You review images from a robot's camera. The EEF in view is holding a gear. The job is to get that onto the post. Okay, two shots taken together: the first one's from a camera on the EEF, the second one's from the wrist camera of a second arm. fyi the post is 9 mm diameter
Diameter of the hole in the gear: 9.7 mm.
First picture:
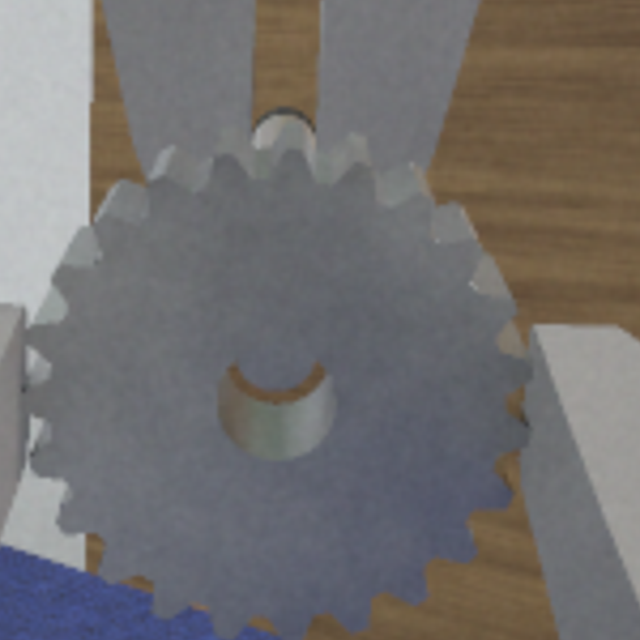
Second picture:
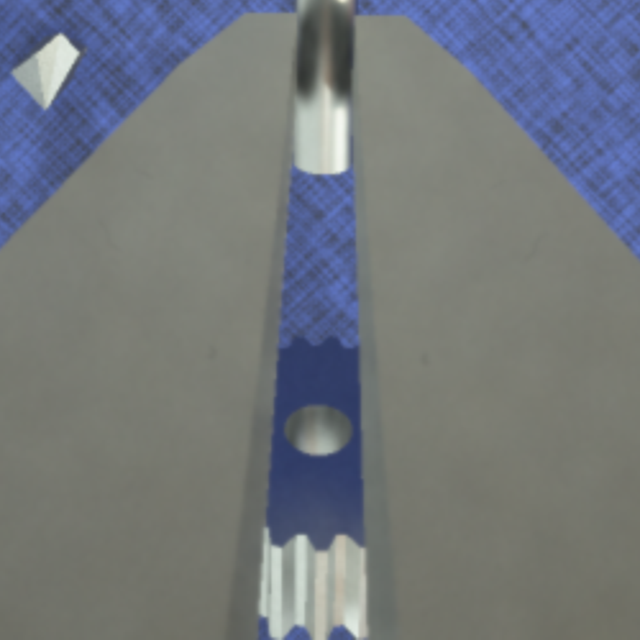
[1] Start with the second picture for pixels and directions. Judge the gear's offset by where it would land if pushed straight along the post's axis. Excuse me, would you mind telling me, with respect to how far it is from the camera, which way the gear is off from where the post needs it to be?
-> Too near the camera
